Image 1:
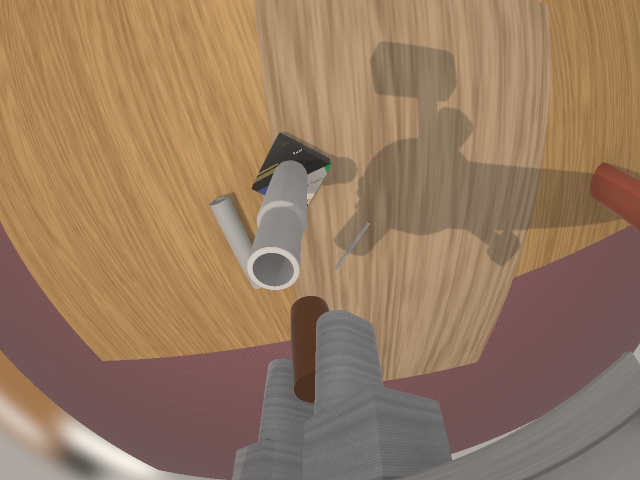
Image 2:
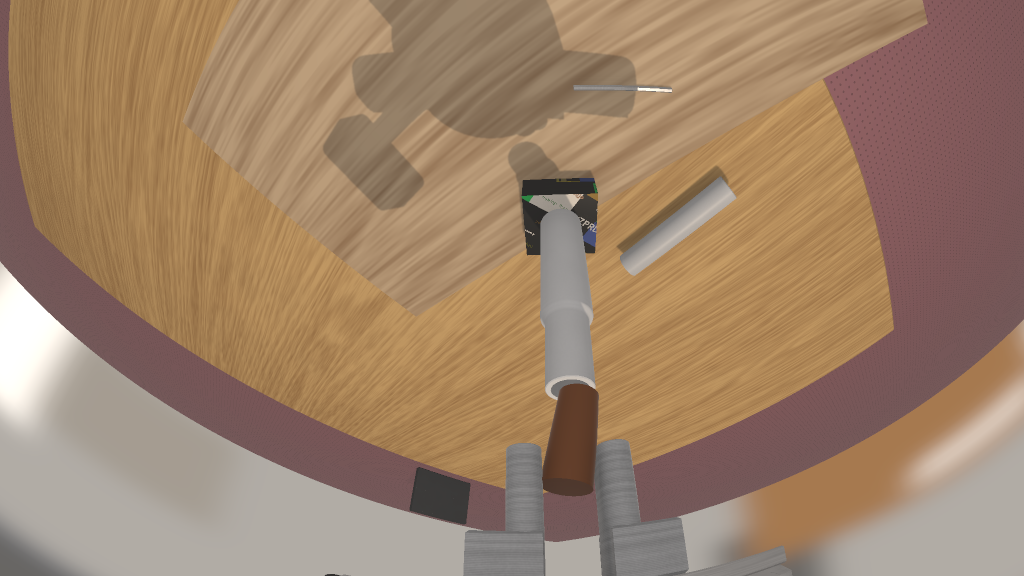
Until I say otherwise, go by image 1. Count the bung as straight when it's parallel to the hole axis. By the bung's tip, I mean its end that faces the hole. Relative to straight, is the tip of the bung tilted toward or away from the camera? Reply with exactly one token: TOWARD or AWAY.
AWAY
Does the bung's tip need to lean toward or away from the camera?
It needs to lean toward the camera.
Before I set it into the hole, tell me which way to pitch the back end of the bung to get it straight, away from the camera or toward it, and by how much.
Away from the camera by 7°
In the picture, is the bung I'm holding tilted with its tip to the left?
Yes
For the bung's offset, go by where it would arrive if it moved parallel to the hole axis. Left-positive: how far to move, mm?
15 mm
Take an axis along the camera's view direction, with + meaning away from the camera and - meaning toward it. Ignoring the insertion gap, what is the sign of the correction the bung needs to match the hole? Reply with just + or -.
-
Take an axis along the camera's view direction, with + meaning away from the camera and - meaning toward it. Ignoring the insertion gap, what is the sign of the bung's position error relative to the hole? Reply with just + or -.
+
